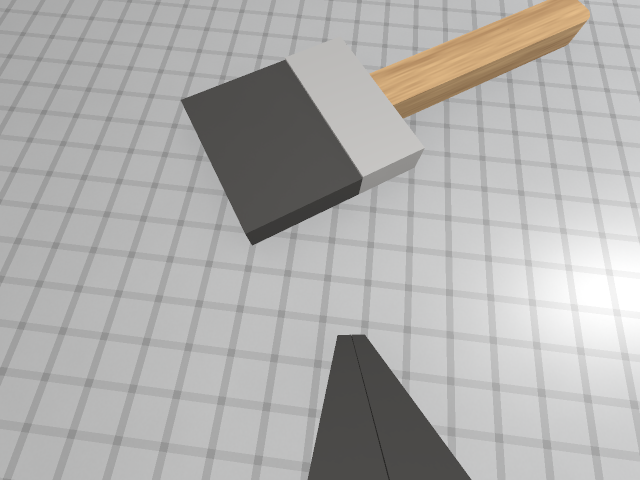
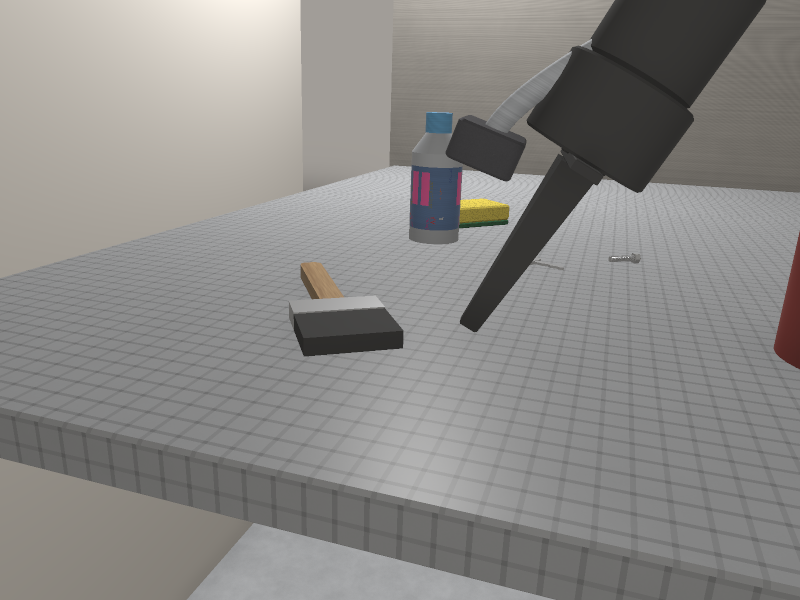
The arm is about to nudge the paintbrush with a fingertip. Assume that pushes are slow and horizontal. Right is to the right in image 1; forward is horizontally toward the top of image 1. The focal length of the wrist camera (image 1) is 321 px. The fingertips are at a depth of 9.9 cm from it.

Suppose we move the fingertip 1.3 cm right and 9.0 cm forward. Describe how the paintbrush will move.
It slides along with almost no turn.
